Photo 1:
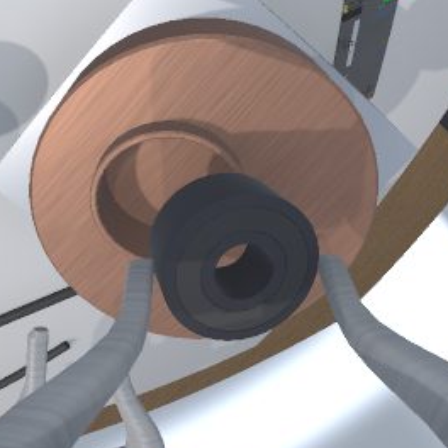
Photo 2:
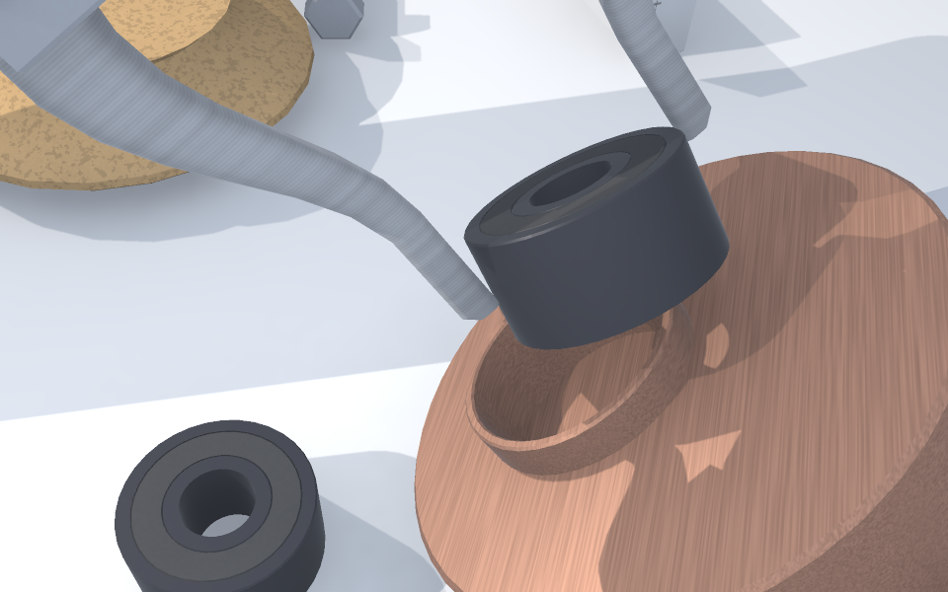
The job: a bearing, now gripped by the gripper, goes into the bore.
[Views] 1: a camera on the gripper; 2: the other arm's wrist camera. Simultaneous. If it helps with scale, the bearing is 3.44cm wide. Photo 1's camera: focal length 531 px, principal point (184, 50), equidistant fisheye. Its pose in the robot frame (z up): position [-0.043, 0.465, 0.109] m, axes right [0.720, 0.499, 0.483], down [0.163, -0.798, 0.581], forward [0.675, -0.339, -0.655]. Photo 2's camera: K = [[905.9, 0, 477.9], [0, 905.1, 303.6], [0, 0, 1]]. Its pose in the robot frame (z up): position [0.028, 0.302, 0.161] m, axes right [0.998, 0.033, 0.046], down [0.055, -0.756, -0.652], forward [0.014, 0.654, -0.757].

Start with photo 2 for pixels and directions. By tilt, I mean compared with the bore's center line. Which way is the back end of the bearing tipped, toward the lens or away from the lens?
Away from the lens
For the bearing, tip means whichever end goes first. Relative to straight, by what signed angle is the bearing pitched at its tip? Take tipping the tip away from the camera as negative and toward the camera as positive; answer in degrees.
+12°
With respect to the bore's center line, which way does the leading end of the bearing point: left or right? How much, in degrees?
Left, 12°
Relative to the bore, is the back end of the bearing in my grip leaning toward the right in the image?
Yes
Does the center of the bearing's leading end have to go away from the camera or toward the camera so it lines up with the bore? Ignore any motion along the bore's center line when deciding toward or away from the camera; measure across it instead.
Away
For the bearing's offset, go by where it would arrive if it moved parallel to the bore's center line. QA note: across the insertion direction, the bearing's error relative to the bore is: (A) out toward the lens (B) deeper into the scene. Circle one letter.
A
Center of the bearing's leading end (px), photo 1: (221, 242)
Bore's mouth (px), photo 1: (168, 205)
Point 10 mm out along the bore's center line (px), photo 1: (167, 226)
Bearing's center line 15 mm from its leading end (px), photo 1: (241, 268)
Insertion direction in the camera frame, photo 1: [0.00, -0.23, 0.97]
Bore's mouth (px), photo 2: (562, 348)
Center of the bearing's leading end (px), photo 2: (617, 283)
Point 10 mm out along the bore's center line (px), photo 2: (527, 307)
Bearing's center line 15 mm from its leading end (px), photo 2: (575, 195)
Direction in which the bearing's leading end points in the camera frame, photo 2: [0.45, 0.84, 0.32]
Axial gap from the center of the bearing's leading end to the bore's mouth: 0.0069 m
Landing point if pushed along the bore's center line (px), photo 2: (640, 313)
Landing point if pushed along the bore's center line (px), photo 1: (219, 226)
